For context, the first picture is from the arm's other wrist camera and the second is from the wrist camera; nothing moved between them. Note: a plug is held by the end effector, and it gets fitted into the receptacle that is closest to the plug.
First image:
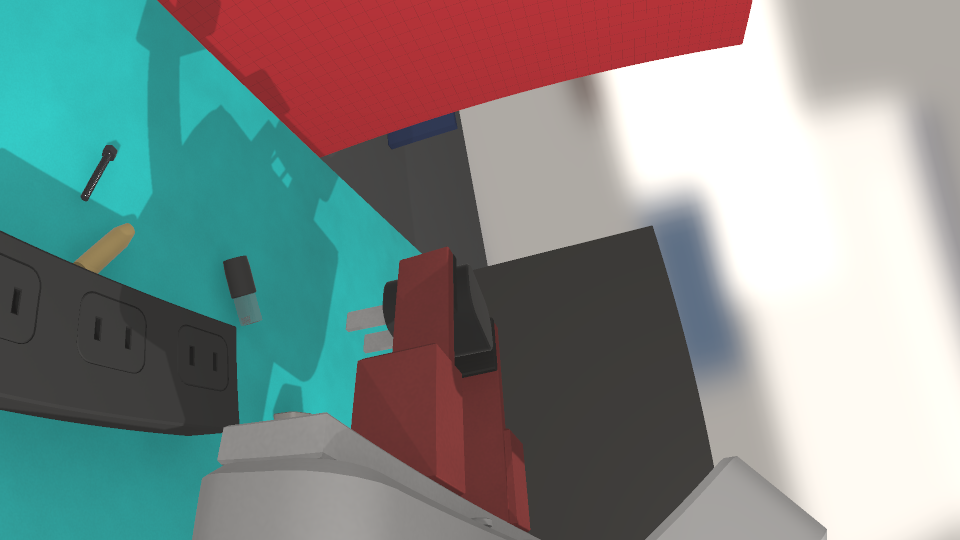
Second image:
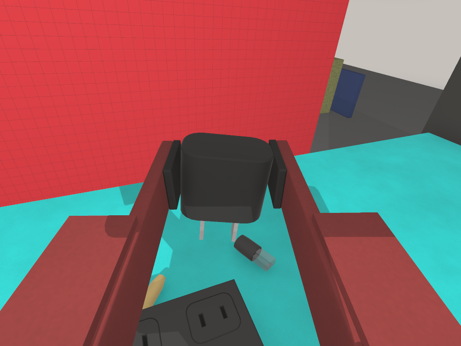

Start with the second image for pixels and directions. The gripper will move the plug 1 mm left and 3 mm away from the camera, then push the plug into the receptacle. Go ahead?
No. Swing the plug's rear end 3° left, pivoting on its tip. Roll it 20° counterclockwise, as seen from its rear end. Then make that move, and push it straight in.
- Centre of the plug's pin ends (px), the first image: (355, 333)
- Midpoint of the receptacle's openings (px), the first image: (203, 358)
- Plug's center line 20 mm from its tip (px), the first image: (415, 321)
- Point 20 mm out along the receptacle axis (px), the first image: (241, 350)
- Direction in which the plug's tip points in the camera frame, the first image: [-0.97, 0.22, 0.13]
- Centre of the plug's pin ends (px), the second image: (217, 235)
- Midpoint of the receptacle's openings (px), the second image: (213, 315)
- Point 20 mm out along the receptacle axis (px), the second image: (213, 296)
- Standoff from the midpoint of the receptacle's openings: 68 mm
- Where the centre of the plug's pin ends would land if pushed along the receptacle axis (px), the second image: (214, 320)
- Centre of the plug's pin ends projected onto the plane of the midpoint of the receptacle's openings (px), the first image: (203, 365)
